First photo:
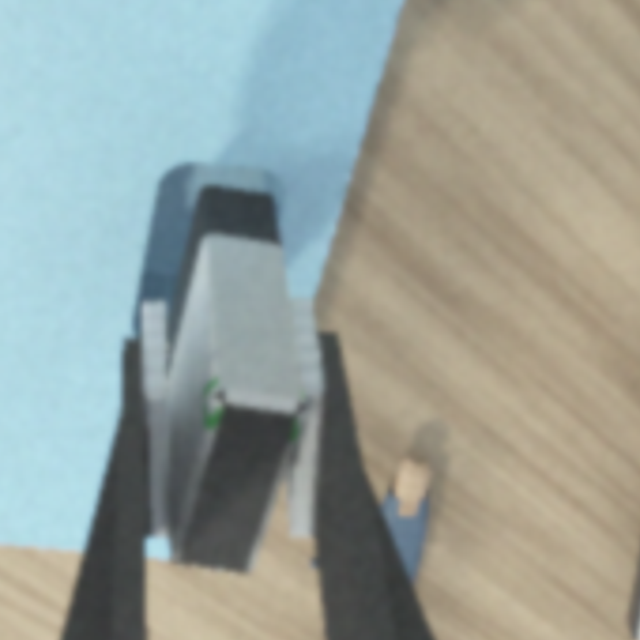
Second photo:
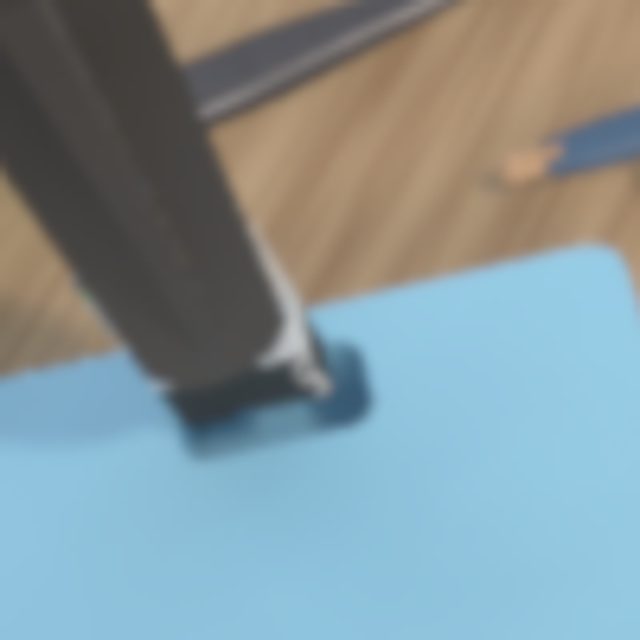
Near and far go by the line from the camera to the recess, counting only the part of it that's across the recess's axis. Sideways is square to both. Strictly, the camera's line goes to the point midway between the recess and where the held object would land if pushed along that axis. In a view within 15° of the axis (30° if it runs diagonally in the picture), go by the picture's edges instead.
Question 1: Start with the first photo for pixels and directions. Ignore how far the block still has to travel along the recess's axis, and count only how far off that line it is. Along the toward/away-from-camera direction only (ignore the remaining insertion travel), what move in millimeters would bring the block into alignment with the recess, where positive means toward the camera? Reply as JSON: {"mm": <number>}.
{"mm": -1.5}

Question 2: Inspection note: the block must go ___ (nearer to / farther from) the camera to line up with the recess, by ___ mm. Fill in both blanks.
Farther from, 1.5 mm

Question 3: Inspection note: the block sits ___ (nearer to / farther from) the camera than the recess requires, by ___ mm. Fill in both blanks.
Nearer to, 1.5 mm

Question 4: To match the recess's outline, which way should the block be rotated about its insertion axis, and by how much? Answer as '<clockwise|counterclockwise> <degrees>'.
counterclockwise 3

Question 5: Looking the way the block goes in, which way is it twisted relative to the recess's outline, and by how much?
Clockwise, 3°

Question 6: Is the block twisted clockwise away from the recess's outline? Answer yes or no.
Yes

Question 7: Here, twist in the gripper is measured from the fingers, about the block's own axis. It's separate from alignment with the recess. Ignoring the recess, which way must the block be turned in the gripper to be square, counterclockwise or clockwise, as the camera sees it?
It must be turned counterclockwise in the gripper.

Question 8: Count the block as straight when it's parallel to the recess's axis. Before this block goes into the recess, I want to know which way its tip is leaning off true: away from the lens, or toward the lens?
Away from the lens

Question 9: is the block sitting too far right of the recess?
yes

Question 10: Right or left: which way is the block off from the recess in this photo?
It's off to the right.

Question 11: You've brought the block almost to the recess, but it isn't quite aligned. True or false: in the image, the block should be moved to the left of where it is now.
True
